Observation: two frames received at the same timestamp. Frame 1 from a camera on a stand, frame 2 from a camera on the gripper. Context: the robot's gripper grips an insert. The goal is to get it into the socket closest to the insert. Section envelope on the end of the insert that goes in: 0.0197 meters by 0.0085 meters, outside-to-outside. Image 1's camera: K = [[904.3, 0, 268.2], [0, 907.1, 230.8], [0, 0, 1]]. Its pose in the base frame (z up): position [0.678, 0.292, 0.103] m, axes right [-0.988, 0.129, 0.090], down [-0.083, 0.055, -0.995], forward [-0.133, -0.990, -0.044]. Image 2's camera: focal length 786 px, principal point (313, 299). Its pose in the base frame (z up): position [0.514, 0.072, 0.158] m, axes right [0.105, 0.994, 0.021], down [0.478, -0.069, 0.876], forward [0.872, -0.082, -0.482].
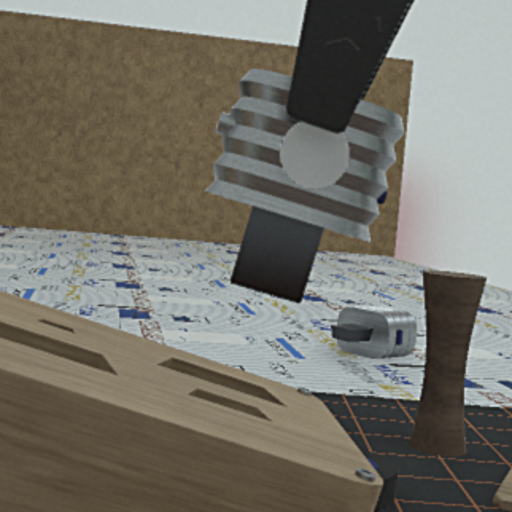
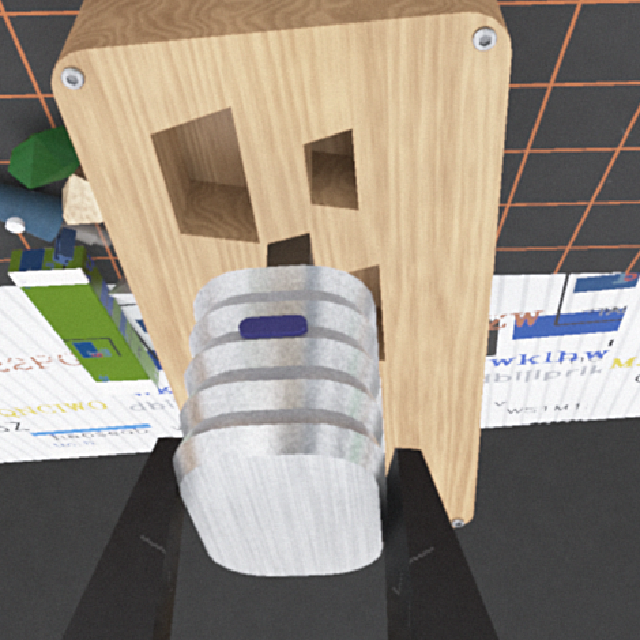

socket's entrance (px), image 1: (228, 403)
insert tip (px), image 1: (263, 292)
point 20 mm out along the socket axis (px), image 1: (255, 329)
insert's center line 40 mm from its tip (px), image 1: (307, 147)
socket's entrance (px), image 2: (331, 173)
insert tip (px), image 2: (293, 267)
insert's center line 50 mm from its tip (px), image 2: (287, 499)
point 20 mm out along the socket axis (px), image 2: (332, 233)
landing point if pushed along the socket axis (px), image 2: (296, 176)
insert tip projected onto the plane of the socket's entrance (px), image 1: (226, 396)
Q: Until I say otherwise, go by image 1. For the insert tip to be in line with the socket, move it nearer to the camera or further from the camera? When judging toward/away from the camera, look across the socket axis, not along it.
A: nearer
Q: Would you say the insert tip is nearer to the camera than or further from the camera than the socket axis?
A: further
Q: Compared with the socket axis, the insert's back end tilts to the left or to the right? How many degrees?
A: left, 2.4°
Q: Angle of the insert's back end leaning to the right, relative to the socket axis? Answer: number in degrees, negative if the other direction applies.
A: -2.4
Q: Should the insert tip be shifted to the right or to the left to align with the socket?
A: right
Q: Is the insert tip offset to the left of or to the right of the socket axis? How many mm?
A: left, 1 mm
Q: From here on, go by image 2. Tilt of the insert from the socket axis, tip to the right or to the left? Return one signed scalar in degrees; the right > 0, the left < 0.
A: -0.3
